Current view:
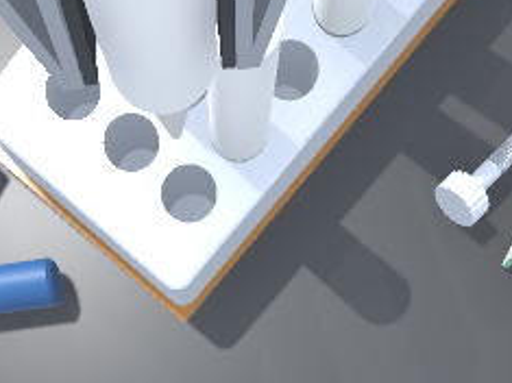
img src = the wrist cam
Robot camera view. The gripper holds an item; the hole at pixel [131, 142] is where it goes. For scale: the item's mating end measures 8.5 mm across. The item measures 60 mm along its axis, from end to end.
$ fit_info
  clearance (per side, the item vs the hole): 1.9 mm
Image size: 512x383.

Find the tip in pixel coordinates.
(176, 132)
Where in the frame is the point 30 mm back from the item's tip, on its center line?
(152, 2)
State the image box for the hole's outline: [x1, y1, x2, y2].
[102, 112, 159, 171]
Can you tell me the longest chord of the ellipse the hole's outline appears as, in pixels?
59 px
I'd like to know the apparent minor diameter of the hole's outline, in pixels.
56 px
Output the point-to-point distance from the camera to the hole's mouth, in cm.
16.3 cm
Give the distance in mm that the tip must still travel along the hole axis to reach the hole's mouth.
51.5 mm
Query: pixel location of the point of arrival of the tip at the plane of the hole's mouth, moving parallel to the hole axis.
(193, 233)
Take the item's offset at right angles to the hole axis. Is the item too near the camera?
Yes
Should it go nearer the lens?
No
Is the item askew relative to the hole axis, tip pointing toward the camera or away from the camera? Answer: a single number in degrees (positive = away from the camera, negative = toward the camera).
0.4
